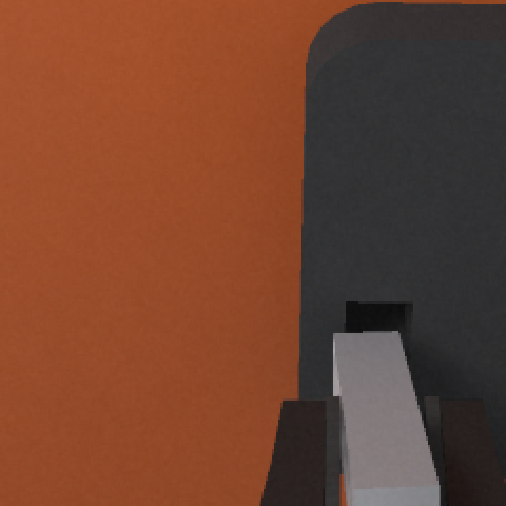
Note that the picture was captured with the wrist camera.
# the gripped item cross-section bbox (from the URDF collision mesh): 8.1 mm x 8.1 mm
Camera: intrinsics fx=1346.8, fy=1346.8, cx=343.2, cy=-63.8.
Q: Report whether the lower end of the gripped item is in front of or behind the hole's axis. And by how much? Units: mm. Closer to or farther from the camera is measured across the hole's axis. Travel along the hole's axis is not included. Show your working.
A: Leading end at [366, 364], hole at [378, 330]
Gap along the axis ≈ 4.2 mm
Pushed straight in, it lands at [364, 343]
Its miss has a component of 11.6 px away from the viewer
Scale that way ≈ 6.77 px/mm
Offset = 11.6 / 6.77 = 1.7 mm
So: Behind, 1.7 mm

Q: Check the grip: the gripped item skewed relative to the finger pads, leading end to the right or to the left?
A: Left

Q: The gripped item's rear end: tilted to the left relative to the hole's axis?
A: No

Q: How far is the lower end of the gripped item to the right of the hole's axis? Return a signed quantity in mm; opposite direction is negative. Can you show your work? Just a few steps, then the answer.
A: Leading end at [366, 364], hole at [378, 330]
Gap along the axis ≈ 4.2 mm
Pushed straight in, it lands at [364, 343]
Its miss has a component of 14.6 px to the left
Scale that way ≈ 7.99 px/mm
Offset = 14.6 / 7.99 = 1.8 mm
So: -1.8

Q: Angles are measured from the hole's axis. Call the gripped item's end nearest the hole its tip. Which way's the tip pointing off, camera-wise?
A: Away from the camera.
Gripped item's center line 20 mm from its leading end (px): [380, 440]
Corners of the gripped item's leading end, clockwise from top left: [332, 333], [398, 331], [399, 394], [333, 397]
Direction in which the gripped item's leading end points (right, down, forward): [-0.06, -0.09, 0.99]
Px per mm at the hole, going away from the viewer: 6.8
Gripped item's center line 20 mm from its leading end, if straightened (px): [373, 479]
